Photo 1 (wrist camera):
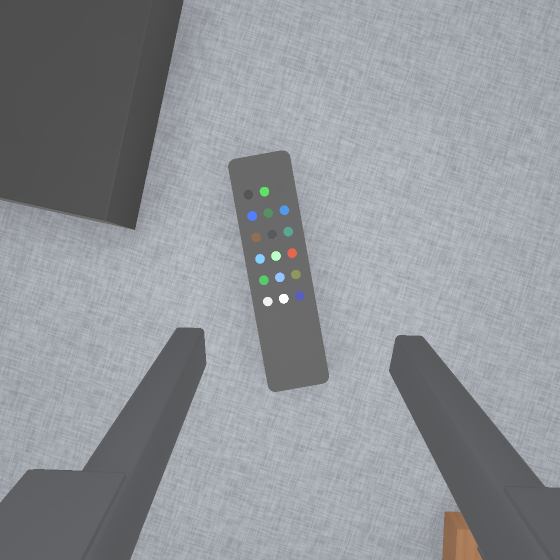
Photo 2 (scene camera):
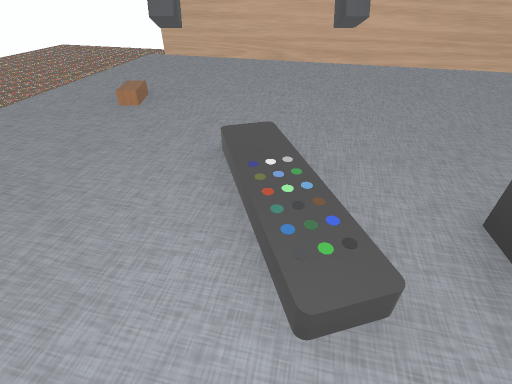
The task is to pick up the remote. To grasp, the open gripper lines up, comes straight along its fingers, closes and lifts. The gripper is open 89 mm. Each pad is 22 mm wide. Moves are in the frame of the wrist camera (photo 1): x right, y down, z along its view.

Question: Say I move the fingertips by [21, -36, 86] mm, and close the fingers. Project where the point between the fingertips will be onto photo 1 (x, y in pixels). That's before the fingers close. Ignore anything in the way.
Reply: [319, 277]

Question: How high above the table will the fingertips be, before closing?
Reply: 10 mm

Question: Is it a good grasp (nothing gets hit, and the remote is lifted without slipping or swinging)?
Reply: No.

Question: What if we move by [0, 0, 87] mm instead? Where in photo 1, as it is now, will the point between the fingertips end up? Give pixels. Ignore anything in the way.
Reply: [291, 324]

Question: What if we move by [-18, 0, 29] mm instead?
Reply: [264, 339]

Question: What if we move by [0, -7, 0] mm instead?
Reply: [298, 337]

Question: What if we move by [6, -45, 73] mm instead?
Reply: [300, 264]

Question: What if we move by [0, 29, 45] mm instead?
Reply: [294, 381]

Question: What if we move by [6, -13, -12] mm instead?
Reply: [315, 329]

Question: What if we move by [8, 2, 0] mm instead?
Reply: [316, 356]

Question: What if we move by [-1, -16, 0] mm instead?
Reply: [296, 317]
